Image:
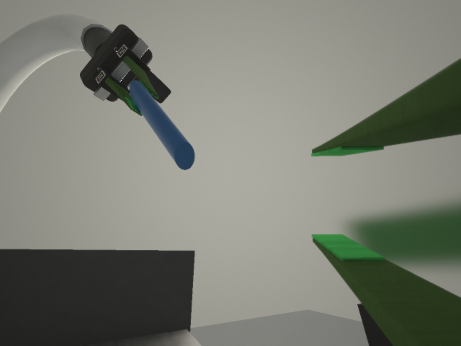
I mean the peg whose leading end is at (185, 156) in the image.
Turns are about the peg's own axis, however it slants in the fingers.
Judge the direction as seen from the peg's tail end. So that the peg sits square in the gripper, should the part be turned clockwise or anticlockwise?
clockwise
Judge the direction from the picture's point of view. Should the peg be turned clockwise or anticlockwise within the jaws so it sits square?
anticlockwise
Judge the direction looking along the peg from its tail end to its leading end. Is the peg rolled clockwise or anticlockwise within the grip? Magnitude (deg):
anticlockwise, 31°
